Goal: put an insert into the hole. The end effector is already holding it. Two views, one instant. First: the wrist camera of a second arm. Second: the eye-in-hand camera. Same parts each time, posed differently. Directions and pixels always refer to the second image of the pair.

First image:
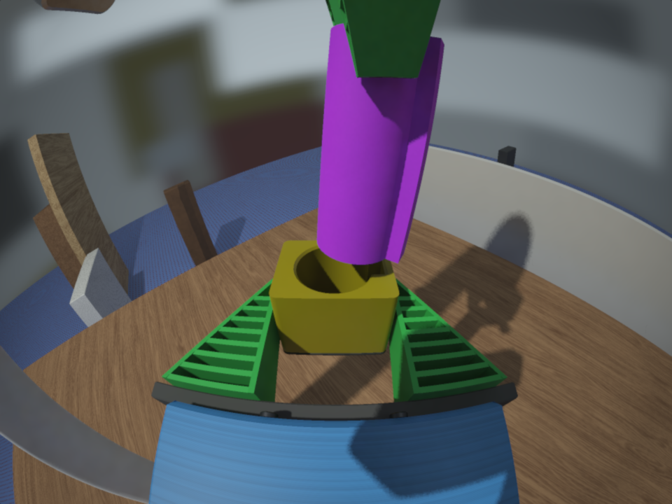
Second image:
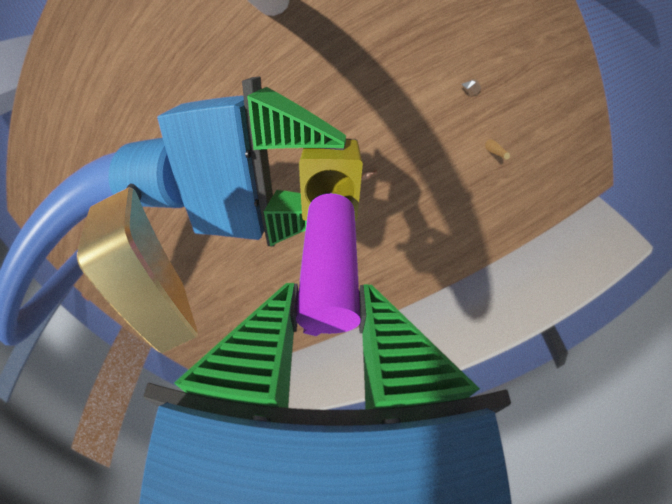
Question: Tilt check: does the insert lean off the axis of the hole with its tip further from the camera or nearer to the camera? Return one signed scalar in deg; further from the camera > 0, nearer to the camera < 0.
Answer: -4.4
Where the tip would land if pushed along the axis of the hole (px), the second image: [331, 202]
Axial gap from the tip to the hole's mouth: 9 mm

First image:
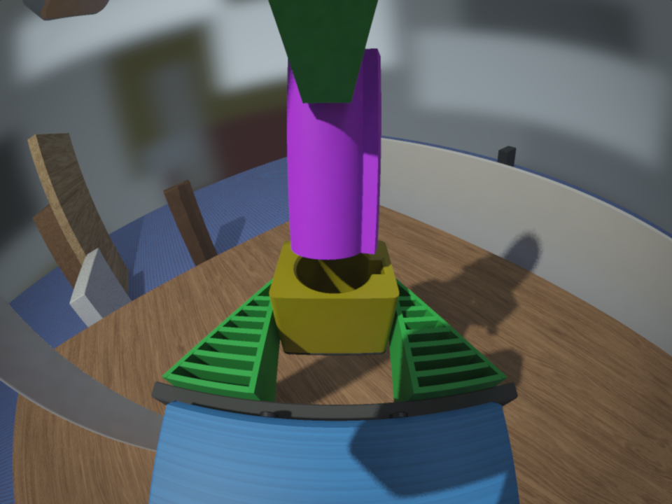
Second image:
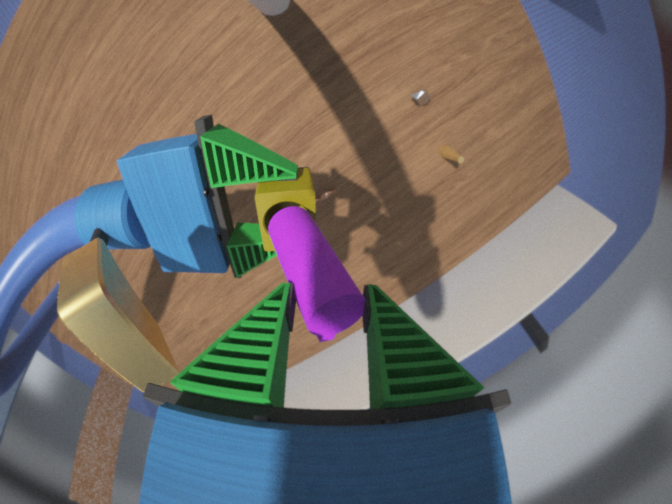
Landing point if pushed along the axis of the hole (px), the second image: [290, 219]
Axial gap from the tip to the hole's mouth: 7 mm

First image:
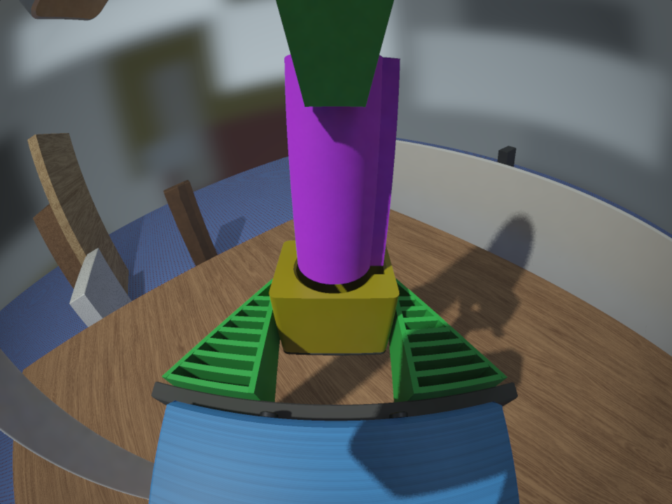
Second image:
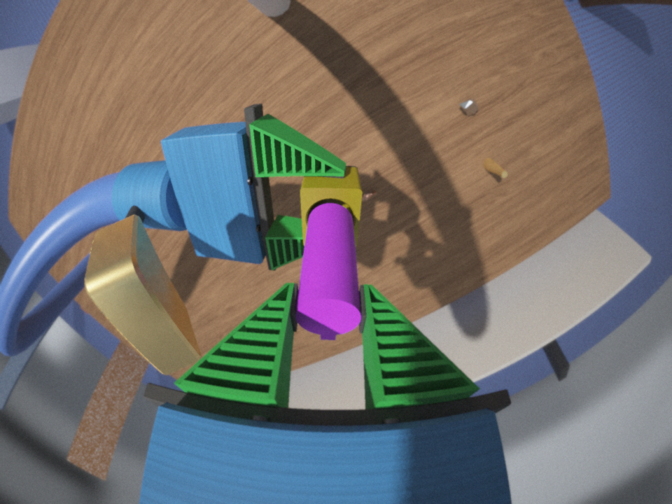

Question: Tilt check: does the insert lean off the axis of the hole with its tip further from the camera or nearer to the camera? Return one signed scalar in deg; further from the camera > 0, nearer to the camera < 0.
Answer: 0.0
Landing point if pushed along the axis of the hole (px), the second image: [330, 220]
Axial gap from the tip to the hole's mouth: 2 mm

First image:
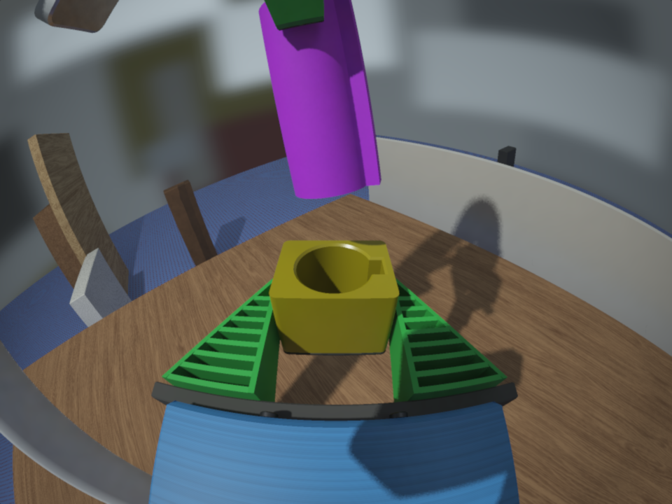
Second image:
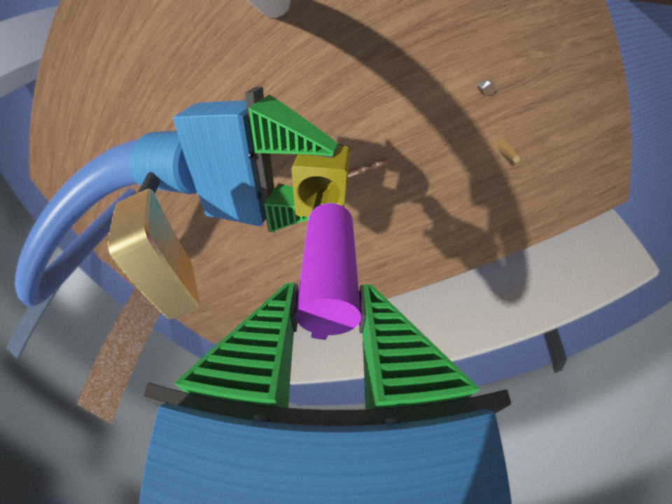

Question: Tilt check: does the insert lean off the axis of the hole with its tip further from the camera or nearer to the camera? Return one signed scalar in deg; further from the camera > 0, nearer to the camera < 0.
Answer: +10.4
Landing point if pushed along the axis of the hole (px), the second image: [335, 195]
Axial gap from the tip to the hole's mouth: 24 mm
